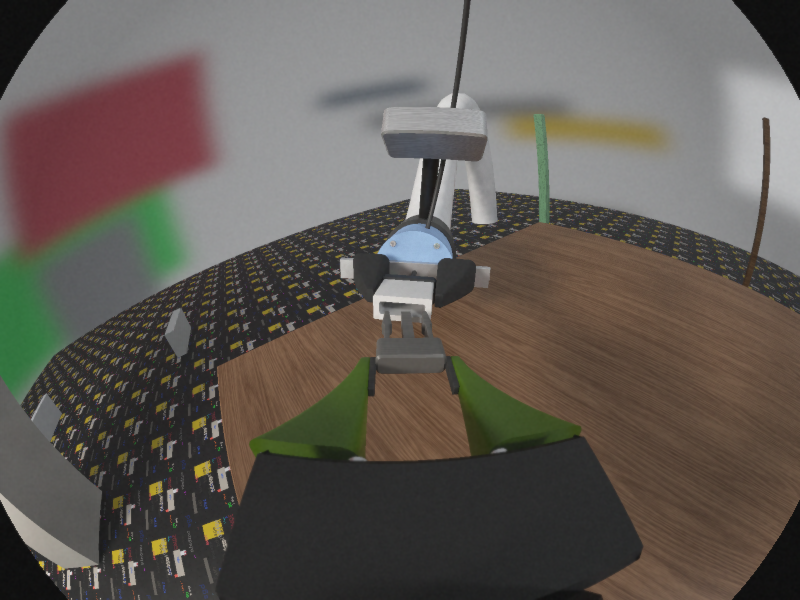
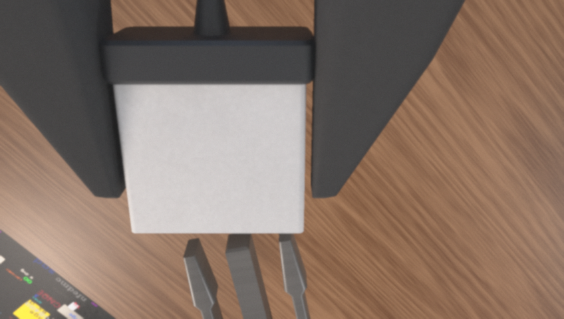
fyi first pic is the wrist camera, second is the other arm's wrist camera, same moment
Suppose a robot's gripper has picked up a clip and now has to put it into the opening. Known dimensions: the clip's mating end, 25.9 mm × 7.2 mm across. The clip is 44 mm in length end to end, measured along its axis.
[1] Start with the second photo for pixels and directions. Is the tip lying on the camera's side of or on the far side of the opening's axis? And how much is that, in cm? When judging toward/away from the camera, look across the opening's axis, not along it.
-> far side, 0.1 cm
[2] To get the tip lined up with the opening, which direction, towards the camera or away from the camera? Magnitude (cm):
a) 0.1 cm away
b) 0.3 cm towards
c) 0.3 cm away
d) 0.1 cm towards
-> d
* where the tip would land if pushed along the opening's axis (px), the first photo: (407, 311)
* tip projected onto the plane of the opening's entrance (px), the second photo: (236, 211)
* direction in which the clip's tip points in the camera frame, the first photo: [-0.04, -0.41, 0.91]
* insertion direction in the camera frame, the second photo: [0.00, -0.92, -0.38]
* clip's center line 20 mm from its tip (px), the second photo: (256, 311)
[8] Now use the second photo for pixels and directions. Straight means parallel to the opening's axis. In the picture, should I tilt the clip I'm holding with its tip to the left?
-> No
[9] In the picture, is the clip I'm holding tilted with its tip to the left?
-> Yes
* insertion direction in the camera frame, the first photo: [0.15, -0.38, 0.91]
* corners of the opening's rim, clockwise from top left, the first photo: (379, 301), (425, 304), (424, 317), (379, 313)
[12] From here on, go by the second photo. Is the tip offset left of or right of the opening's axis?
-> right
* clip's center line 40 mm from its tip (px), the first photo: (410, 360)
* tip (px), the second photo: (237, 240)
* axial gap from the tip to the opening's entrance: 0.7 cm
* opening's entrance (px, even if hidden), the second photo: (221, 214)
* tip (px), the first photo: (405, 317)
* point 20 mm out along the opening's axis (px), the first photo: (396, 325)
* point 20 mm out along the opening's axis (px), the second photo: (225, 293)
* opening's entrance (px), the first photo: (401, 309)
